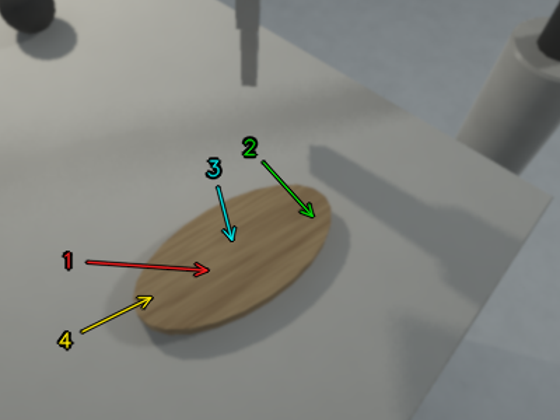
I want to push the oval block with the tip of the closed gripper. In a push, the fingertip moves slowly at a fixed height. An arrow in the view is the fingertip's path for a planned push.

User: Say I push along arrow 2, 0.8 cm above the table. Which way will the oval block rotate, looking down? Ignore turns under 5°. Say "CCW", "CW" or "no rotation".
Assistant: CW
